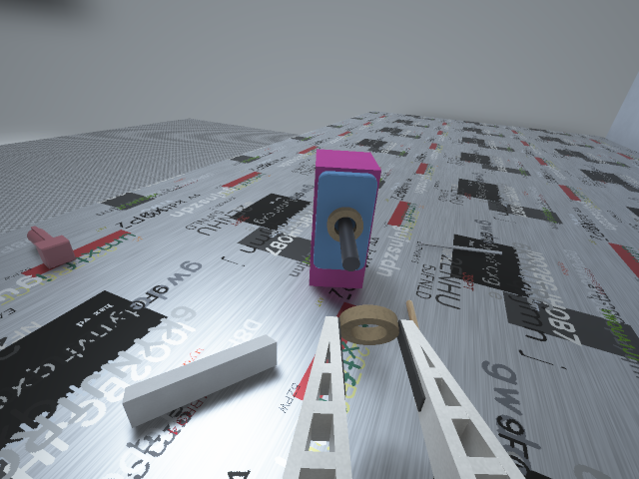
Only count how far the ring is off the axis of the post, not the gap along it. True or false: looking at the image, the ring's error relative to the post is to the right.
True

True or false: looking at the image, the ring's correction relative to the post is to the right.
False

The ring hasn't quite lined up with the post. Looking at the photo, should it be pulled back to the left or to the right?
It should be pulled back to the left.

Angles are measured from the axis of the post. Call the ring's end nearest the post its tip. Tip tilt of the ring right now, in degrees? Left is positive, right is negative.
-7.2°

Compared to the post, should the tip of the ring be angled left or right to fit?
Left.

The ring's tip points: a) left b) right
b

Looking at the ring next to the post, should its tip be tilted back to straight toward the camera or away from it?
Its tip should be tilted back away from the camera.

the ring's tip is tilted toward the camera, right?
yes
